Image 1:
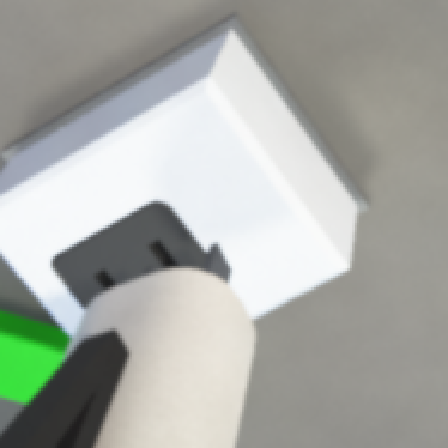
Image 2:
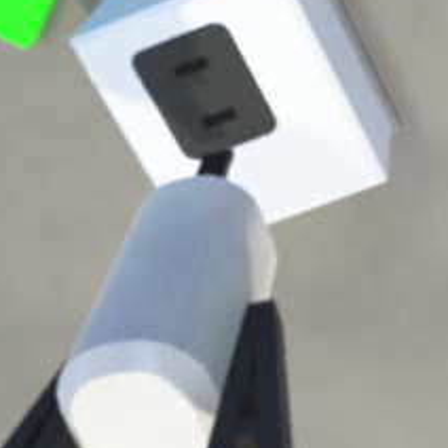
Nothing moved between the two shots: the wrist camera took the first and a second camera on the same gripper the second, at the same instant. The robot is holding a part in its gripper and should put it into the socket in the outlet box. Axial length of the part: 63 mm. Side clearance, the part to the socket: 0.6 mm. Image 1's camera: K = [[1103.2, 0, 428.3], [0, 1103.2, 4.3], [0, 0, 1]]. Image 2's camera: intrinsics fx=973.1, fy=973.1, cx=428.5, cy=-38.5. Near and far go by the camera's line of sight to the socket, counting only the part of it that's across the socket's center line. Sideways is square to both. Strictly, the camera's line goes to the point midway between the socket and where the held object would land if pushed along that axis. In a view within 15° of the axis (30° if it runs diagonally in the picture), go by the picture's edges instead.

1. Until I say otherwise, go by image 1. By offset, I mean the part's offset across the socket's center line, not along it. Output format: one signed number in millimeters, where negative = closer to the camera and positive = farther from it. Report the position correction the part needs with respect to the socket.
12.5
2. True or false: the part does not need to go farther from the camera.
False
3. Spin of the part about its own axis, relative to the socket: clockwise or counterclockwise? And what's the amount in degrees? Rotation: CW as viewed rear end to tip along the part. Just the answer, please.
10° clockwise
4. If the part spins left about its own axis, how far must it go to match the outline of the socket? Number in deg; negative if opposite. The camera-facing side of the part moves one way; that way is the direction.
10
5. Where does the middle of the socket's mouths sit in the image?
(137, 272)
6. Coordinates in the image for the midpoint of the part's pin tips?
(189, 267)
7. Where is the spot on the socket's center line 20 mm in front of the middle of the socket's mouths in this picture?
(108, 337)
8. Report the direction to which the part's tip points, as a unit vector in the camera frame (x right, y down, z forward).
[-0.02, -0.34, 0.94]
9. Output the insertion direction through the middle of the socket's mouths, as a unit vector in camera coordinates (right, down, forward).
[0.00, -0.34, 0.94]
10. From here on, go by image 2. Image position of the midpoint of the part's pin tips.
(229, 179)
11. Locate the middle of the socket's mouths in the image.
(205, 93)
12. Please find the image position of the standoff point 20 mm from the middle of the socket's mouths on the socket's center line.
(182, 142)
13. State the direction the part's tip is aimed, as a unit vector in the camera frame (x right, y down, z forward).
[0.01, -0.36, 0.93]
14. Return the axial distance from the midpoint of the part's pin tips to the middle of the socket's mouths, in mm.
10.9
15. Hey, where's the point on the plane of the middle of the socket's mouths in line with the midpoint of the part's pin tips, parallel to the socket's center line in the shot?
(239, 151)
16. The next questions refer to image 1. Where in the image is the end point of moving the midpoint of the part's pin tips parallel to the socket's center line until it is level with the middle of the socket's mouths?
(201, 235)
